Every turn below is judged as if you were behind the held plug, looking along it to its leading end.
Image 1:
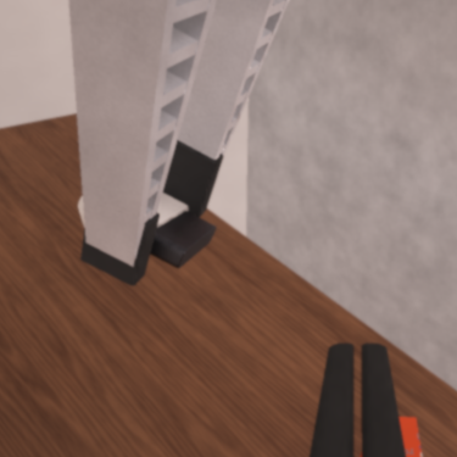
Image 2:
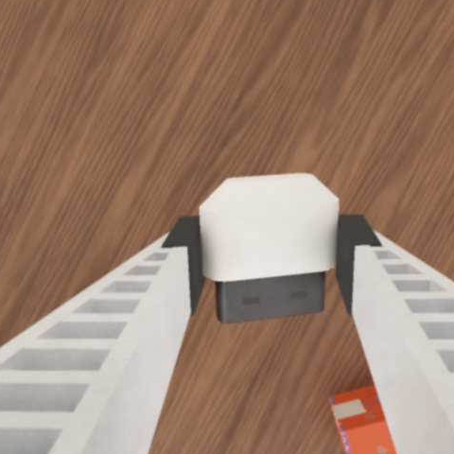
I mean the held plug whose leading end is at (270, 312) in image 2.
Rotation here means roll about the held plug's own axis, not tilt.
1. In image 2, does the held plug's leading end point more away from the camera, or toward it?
Away
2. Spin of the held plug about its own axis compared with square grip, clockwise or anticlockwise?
Anticlockwise
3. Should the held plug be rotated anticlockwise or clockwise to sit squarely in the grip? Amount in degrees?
Clockwise, 17 degrees
